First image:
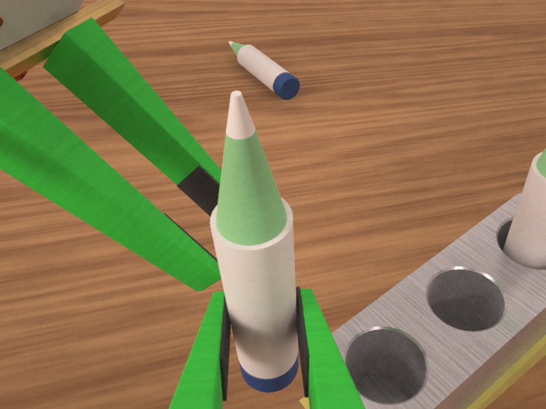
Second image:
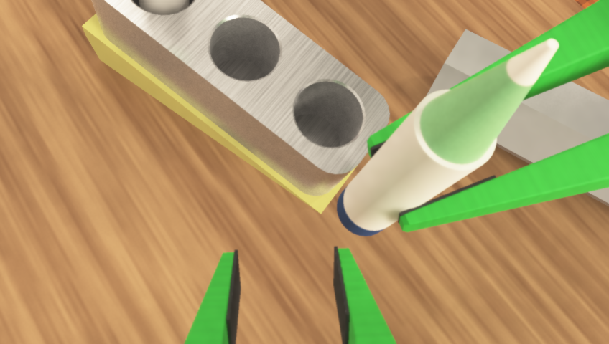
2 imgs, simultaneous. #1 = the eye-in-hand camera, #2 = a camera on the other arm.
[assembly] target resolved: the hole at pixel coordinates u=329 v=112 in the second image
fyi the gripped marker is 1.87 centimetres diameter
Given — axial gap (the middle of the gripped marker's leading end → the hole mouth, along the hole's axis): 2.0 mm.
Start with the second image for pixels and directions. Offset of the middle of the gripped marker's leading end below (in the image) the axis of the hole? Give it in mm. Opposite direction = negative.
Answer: +35.7

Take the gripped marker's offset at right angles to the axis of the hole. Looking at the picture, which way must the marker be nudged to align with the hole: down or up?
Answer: Up

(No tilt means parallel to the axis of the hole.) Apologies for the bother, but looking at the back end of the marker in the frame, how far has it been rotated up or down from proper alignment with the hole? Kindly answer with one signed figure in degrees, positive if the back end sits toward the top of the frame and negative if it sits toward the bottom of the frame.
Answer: +3°

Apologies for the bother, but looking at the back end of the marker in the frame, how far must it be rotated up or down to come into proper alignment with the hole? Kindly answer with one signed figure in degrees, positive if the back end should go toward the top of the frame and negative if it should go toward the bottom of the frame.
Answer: -3°

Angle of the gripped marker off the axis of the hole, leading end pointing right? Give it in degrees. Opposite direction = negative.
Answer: +1

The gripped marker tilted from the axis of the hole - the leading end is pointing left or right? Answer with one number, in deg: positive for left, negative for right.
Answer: -1
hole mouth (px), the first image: [385, 363]
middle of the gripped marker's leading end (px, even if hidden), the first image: [269, 365]
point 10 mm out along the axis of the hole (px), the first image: [386, 347]
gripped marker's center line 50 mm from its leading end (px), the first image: [258, 272]
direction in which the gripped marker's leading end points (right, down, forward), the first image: [0.05, 0.70, 0.71]
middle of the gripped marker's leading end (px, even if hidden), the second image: [362, 209]
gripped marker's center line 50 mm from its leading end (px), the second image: [419, 160]
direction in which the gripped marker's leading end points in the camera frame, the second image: [-0.17, 0.33, 0.93]
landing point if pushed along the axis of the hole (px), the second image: [360, 211]
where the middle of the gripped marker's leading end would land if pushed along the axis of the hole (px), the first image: [270, 368]

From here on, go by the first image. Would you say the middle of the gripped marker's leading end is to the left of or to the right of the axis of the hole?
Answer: left
